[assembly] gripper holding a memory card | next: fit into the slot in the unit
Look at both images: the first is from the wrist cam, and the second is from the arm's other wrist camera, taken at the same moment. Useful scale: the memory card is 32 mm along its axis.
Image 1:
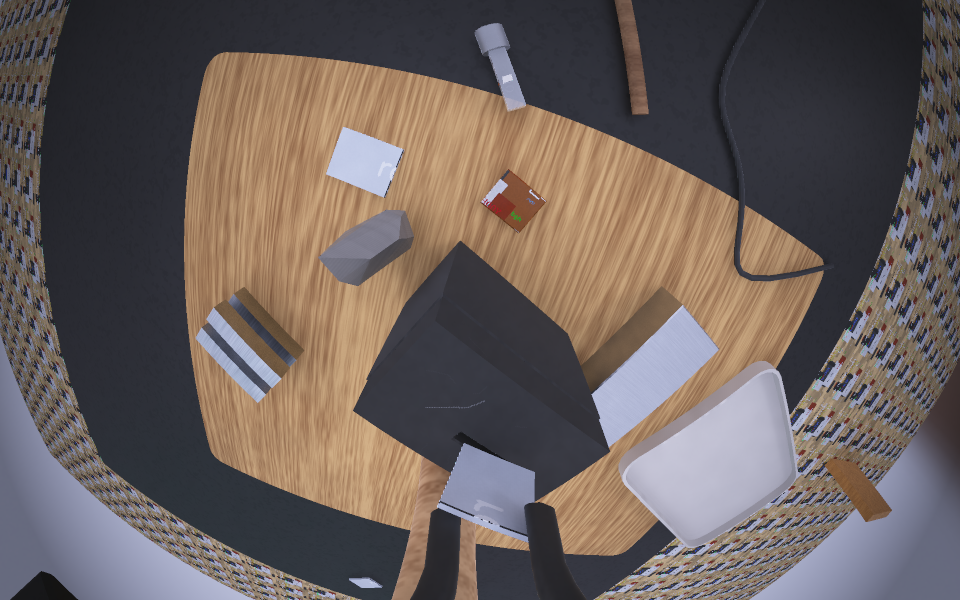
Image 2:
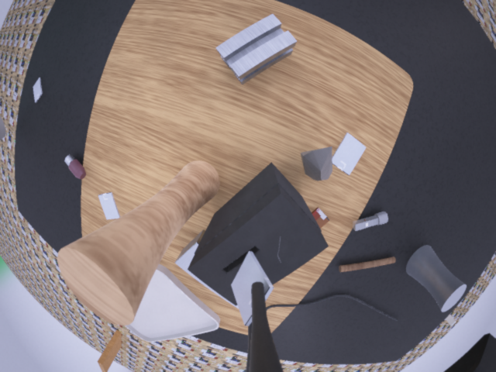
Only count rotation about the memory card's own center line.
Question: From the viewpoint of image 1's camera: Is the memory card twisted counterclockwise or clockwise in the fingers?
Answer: Clockwise
